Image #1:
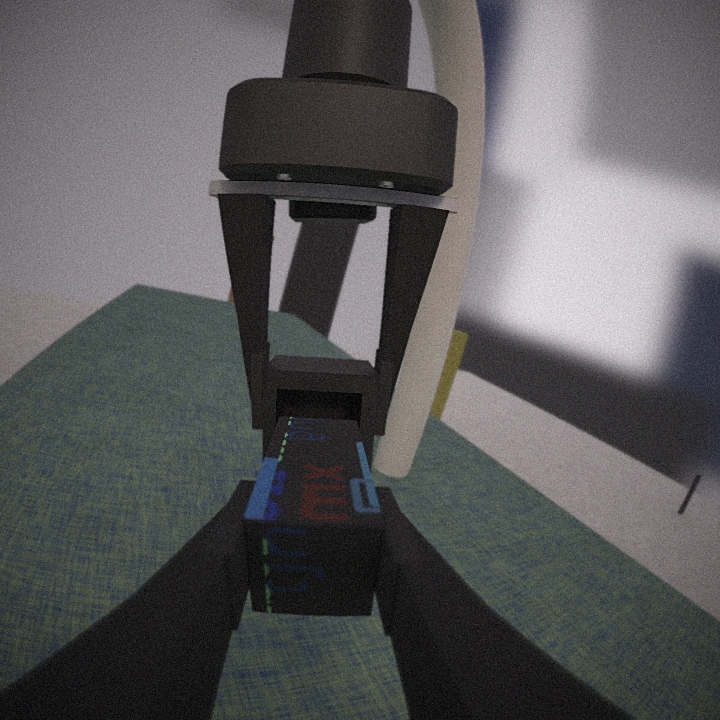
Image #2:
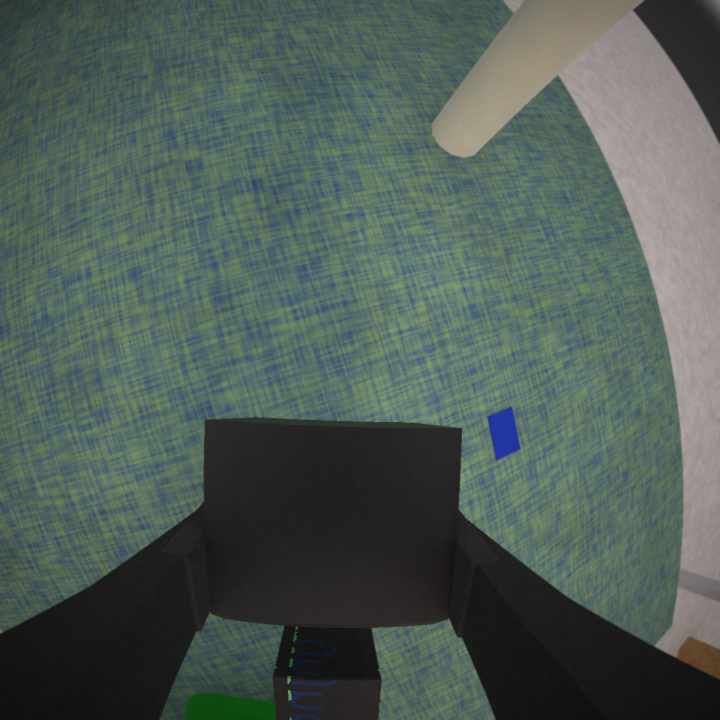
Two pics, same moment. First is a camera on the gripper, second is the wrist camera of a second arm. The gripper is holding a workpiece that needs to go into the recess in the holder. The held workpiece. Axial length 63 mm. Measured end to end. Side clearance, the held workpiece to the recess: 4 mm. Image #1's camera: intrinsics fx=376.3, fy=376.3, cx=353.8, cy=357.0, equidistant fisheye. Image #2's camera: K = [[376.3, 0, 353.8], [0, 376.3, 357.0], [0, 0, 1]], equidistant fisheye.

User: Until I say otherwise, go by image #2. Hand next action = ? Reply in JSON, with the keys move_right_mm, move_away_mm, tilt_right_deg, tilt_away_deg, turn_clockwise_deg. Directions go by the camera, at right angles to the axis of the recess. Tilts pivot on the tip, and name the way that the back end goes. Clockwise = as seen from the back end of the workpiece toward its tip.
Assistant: {"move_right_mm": 0.0, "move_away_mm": 0.0, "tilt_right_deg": 0, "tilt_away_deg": 0, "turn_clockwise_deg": 0}
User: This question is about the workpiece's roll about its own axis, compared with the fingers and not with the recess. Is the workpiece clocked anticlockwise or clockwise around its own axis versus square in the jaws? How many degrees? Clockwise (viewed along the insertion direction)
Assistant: 0°
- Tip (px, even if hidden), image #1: (316, 453)
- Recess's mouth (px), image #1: (317, 431)
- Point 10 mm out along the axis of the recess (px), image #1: (317, 440)
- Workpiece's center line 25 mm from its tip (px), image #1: (315, 487)
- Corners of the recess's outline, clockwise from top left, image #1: (276, 388), (362, 393), (356, 470), (275, 466)
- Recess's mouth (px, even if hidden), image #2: (328, 582)
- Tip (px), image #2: (327, 650)
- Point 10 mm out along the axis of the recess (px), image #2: (327, 615)
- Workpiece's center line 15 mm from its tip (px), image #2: (327, 688)
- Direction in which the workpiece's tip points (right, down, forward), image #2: [0.03, -0.99, 0.15]
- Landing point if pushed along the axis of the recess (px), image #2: (328, 582)
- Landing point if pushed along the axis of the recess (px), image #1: (317, 431)
